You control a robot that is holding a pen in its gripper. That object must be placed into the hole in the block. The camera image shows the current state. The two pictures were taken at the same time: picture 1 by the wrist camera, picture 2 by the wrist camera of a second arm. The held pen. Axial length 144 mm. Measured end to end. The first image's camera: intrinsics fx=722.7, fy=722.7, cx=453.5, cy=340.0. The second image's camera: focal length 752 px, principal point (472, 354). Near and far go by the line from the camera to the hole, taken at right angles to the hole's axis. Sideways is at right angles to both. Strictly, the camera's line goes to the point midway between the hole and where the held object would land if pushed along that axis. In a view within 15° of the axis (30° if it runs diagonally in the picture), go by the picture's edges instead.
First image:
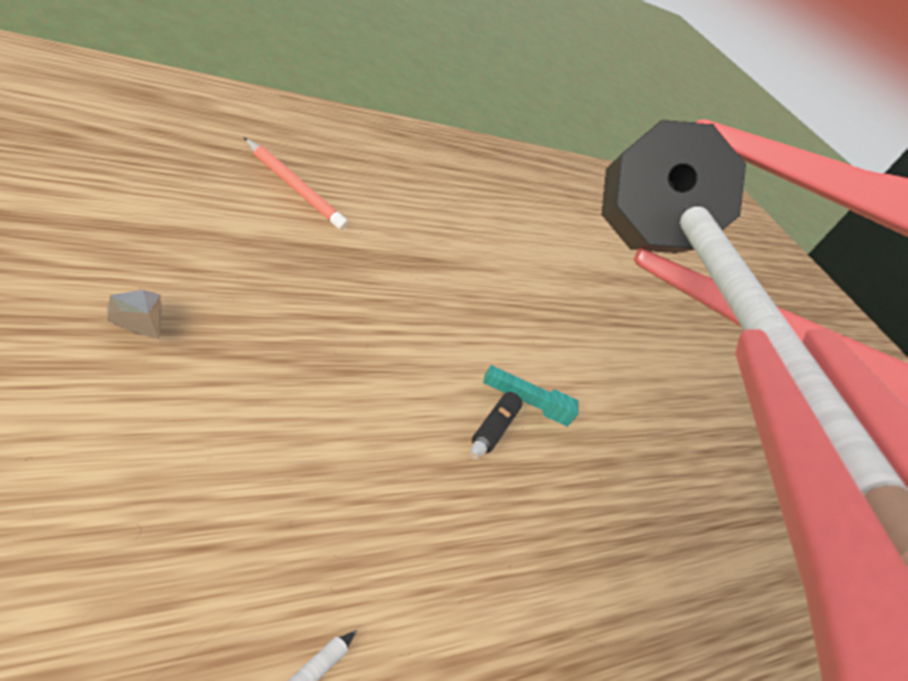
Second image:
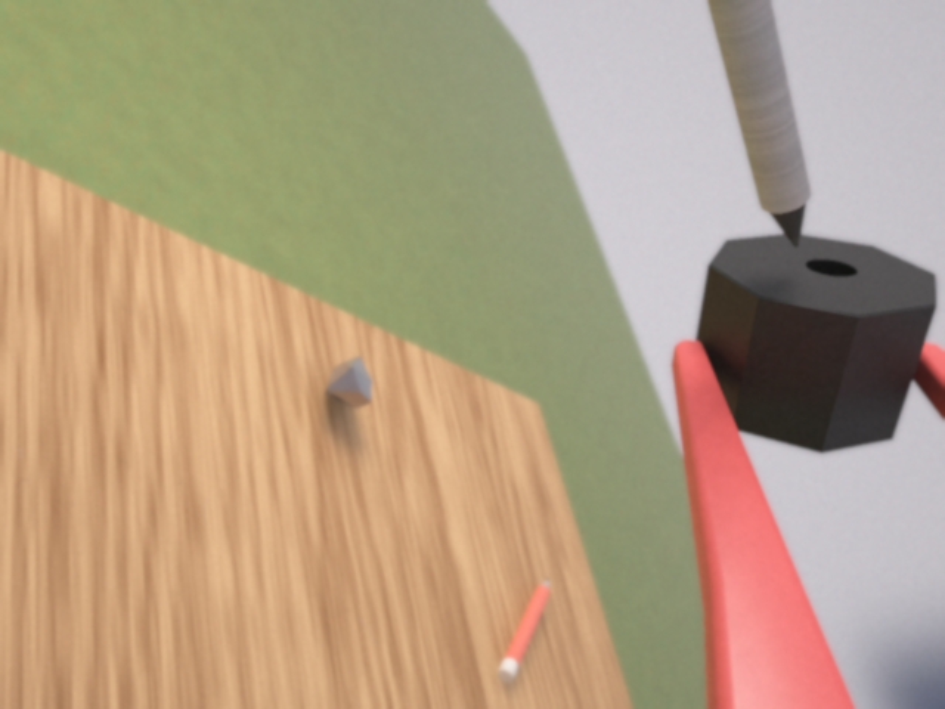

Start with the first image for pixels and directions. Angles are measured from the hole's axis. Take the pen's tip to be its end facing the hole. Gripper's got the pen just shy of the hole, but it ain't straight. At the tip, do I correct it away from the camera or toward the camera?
Toward
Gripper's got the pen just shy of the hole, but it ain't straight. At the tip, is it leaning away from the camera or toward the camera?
Away
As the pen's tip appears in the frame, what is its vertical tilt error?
Tip tilted up
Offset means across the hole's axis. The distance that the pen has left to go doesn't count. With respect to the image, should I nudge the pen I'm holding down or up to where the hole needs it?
up
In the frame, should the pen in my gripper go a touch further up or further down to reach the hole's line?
up
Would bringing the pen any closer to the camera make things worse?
Yes
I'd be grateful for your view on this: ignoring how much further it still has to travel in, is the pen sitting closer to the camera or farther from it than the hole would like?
closer
